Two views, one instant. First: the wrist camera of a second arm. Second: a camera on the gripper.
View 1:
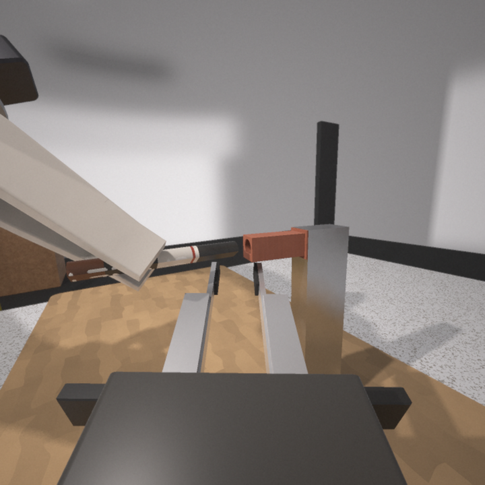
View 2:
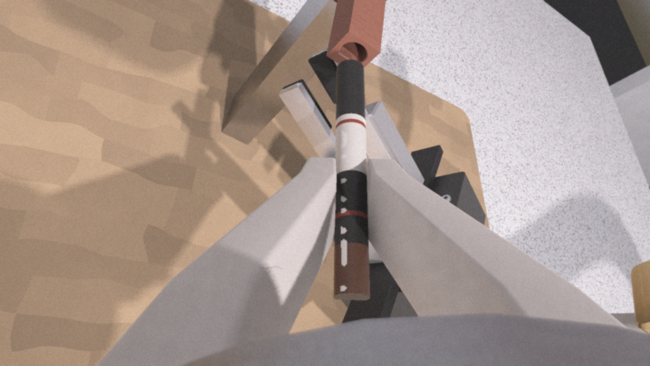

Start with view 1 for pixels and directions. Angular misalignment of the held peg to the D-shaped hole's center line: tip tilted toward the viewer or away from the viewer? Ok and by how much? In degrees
8 deg away

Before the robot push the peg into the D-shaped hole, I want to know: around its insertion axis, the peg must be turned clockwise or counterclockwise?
Clockwise

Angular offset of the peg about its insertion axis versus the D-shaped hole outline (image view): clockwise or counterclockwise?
counterclockwise

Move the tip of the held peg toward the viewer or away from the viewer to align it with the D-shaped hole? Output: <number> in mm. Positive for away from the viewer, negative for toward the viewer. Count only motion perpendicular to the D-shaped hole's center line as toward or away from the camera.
-0.1

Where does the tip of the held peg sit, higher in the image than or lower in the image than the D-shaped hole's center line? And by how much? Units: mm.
0.0 mm
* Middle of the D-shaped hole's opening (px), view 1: [247, 248]
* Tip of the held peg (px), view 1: [234, 249]
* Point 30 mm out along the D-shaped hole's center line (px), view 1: [200, 252]
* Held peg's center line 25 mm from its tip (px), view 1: [196, 254]
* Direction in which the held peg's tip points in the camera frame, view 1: [0.89, -0.12, 0.45]
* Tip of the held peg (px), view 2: [350, 69]
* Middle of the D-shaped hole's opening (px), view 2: [352, 54]
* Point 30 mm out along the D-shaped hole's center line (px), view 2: [344, 111]
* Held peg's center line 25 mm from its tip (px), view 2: [350, 123]
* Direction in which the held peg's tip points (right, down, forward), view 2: [0.02, -0.88, 0.47]
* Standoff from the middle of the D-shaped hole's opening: 8.5 mm
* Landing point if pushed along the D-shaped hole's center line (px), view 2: [352, 54]
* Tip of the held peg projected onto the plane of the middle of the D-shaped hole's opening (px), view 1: [247, 248]
